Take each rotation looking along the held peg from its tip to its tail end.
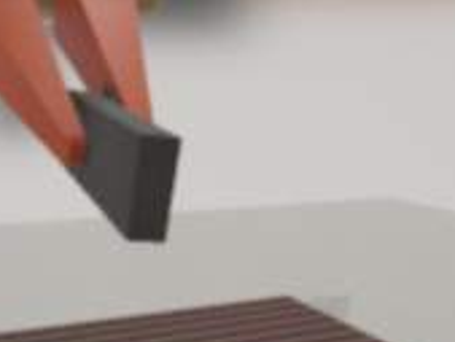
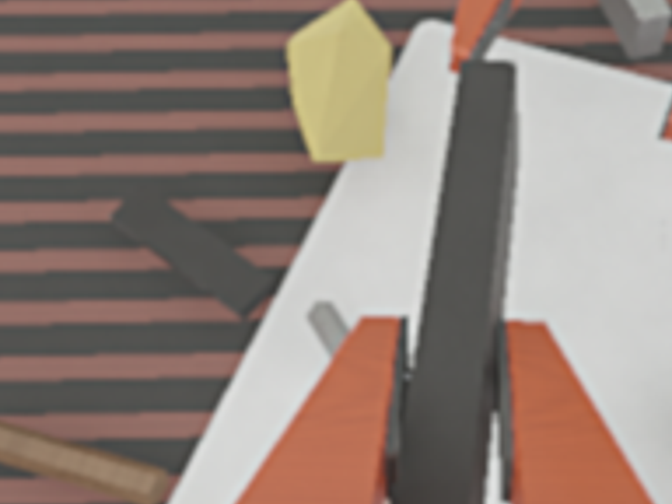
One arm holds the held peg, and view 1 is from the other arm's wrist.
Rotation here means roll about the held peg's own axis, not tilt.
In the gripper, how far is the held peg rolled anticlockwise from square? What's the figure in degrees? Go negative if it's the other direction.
-6
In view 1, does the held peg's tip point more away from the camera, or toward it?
Toward
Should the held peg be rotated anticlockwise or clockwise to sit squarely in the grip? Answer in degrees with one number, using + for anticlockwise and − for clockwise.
6
